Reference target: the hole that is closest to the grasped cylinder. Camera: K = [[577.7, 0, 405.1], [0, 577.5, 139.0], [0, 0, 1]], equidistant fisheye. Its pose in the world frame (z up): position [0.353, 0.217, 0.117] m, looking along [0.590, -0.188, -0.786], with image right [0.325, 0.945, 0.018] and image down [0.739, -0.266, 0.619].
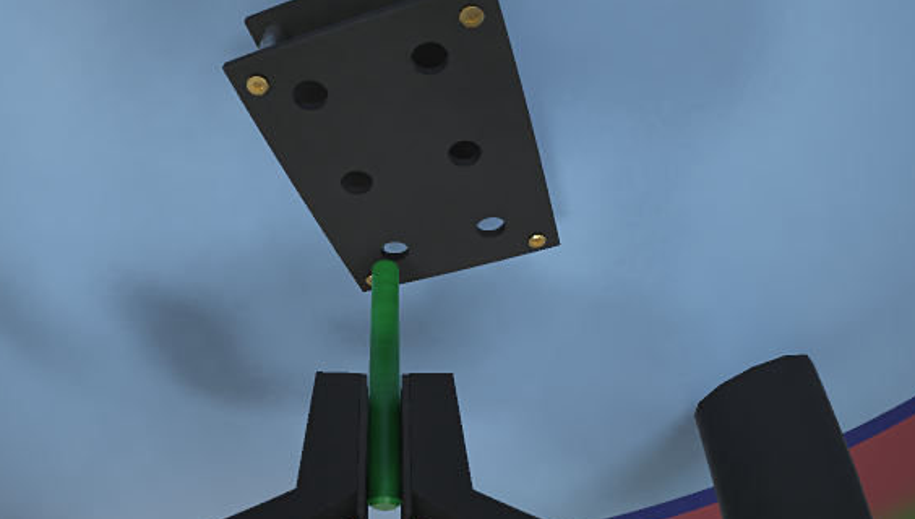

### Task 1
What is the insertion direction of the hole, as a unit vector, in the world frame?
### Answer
[0.00, 0.00, -1.00]

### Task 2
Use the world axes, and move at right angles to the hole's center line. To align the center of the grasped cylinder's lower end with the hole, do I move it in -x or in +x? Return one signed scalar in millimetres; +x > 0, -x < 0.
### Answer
-0.3

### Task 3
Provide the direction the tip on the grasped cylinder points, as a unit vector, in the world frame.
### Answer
[0.04, -0.01, -1.00]

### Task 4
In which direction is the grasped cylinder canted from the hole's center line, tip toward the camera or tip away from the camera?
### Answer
Away

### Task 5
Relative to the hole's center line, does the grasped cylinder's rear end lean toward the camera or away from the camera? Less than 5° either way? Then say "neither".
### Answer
neither

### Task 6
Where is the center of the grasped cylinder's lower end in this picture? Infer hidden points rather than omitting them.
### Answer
(385, 266)

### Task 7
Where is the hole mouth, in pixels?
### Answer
(394, 251)

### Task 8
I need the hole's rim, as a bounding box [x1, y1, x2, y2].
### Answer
[380, 242, 409, 260]

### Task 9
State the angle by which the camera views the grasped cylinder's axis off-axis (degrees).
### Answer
49°

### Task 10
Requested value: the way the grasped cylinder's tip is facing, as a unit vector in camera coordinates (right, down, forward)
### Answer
[-0.02, -0.59, 0.81]

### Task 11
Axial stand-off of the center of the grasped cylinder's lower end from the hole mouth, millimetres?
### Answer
3.7 mm

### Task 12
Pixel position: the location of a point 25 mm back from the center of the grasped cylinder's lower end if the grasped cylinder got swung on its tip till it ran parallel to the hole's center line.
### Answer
(384, 353)

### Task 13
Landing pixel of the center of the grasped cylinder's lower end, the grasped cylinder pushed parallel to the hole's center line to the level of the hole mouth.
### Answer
(385, 254)
